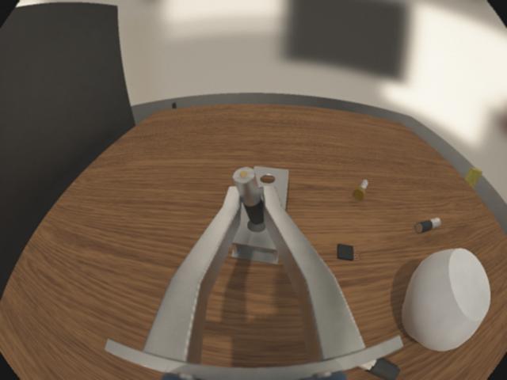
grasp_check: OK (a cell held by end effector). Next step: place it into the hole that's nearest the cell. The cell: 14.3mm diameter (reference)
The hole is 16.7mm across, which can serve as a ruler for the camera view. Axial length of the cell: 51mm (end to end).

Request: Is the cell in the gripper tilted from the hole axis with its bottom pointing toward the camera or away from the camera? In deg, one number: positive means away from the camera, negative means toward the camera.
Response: 9
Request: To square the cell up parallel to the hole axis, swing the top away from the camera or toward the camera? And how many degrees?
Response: away, 9 degrees
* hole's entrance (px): (256, 224)
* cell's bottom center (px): (257, 217)
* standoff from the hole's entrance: 10.2 mm
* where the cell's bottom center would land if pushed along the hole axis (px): (257, 225)
